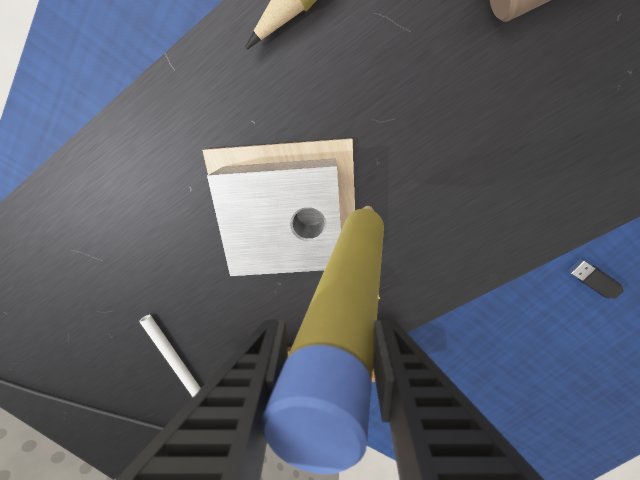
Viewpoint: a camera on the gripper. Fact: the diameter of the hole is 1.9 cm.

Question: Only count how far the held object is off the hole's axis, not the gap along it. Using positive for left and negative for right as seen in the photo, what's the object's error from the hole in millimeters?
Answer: -36.0 mm
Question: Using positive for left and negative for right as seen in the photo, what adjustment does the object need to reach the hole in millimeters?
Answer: +36.0 mm
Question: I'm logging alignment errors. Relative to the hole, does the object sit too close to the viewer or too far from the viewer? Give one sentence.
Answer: It sits too close to the viewer.
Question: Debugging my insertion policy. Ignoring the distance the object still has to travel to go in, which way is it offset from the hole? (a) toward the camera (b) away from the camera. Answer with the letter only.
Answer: a
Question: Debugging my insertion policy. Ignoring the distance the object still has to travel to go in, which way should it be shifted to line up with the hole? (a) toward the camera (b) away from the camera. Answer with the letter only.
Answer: b
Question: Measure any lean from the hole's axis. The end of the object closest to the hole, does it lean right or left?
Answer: It leans right.
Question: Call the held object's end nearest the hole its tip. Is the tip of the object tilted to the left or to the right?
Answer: The tip is tilted to the right.
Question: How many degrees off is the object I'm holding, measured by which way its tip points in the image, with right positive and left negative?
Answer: 10.3°
